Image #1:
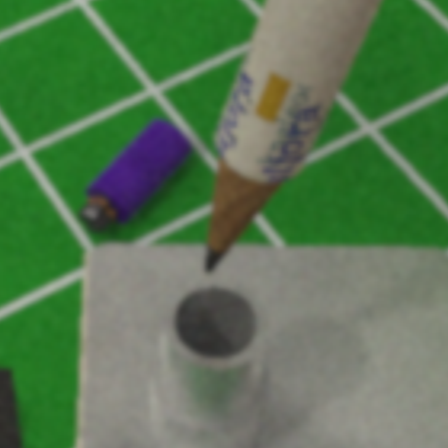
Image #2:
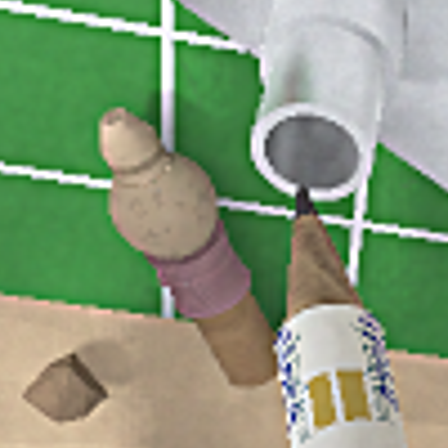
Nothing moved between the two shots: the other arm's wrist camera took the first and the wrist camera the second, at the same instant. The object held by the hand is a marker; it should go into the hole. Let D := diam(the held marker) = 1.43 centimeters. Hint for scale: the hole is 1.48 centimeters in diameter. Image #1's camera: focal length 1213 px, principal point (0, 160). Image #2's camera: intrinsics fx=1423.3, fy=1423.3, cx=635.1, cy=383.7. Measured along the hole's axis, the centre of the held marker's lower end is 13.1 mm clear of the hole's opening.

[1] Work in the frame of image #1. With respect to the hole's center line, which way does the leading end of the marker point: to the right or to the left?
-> left
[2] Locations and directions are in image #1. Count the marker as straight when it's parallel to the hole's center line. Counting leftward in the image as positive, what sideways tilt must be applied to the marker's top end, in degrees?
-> 12°
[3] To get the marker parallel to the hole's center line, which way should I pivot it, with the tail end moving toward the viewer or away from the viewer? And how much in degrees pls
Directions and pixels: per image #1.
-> toward, 8°
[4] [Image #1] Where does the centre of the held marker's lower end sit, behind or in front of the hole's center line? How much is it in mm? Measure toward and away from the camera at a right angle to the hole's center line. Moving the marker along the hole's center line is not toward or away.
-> behind, 2.6 mm
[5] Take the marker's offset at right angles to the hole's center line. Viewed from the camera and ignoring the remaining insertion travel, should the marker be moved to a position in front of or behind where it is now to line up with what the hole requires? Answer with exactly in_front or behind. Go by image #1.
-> in_front
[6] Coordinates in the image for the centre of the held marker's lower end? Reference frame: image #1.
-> (207, 270)
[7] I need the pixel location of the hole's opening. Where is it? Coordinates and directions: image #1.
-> (215, 322)
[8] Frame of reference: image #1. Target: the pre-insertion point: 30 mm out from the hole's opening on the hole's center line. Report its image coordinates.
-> (224, 229)
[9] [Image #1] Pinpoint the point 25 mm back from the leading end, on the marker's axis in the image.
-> (249, 173)
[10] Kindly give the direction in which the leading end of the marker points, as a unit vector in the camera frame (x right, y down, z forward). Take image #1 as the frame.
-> [-0.14, 0.68, 0.72]
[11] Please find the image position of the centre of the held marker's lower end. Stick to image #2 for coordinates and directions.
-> (301, 189)
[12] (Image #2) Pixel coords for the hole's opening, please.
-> (312, 153)
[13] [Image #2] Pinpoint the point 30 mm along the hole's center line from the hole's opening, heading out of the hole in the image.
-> (284, 282)
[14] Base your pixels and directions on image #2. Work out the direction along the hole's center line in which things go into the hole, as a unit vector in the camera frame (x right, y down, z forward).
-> [-0.02, -0.73, 0.69]
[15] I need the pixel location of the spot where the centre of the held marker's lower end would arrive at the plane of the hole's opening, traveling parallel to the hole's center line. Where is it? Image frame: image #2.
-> (313, 136)
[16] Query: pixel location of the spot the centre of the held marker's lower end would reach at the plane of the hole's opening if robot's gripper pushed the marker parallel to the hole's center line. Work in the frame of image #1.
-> (204, 308)
